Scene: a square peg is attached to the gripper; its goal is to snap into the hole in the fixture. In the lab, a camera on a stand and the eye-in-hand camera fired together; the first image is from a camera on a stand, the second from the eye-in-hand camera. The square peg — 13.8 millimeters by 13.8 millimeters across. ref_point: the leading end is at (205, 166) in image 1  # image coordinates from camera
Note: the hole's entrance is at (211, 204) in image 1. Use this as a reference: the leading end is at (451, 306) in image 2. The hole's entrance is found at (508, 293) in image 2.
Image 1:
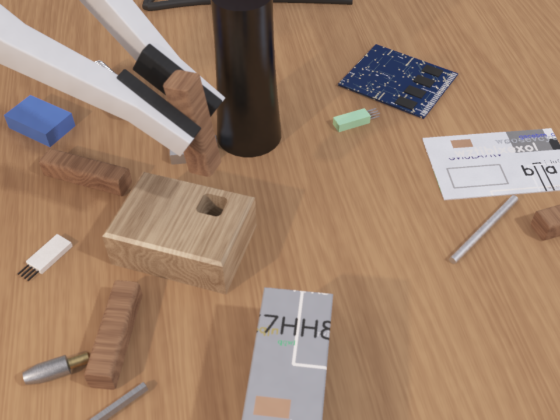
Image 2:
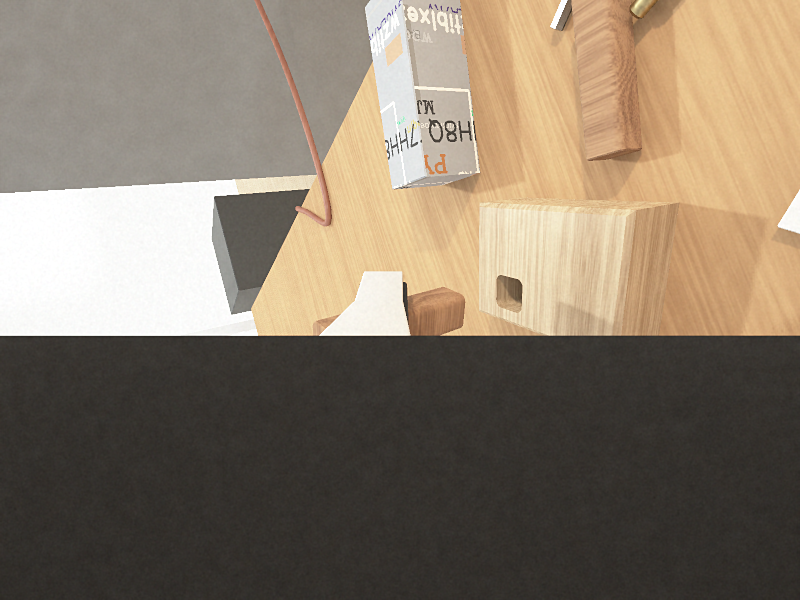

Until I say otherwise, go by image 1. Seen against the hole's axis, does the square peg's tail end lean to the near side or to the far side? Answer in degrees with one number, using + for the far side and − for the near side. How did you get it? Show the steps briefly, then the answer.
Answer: If it were straight, the square peg would be seen about 46° from end-on
It's seen about 48° from end-on
Its tail end leans 48 - 46 = 2° to the far side, so its leading end points to the near side
Answer: 2
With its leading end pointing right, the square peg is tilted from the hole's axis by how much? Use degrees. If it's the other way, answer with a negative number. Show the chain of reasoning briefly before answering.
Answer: Leading end at (205, 166)
50 mm back along its center line: (183, 87)
If it were straight, that would be at (195, 87)
The difference has a component of 11.9 px left
At about 2.22 px/mm, that's 11.9 / 2.22 = 5.4 mm
Its tail end leans asin(5.4 / 50) = 6° that way, so its leading end points right
Answer: 6
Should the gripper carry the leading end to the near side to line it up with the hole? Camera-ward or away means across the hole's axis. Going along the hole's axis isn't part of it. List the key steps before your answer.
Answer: Image 1: leading end at (205, 166), hole at (211, 204)
Image 2: leading end at (451, 306), hole at (508, 293)
Let g be the gap along the axis, d the offset away from image 1's camera, and s the offset to the right in image 1
s ≈ -1.0 mm
In image 1 it looks 19.8 mm out along the axis: 0.67 g + 0.74 d = 19.8
In image 2 it looks -0.9 mm across the axis (down is positive): 1.0 d + 0.04 s = -0.9
Solving: g = 30.5 mm, d = -0.9 mm
Answer: no
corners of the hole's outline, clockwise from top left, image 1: (204, 192), (229, 198), (219, 217), (194, 211)
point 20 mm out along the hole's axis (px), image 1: (208, 179)
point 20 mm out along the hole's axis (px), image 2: (471, 303)
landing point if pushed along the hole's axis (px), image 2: (509, 291)
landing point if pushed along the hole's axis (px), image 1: (210, 206)
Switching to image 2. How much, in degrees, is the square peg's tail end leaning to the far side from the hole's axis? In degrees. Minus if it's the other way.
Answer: -6
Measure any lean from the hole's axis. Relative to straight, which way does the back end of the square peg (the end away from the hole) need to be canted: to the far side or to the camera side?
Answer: Far side
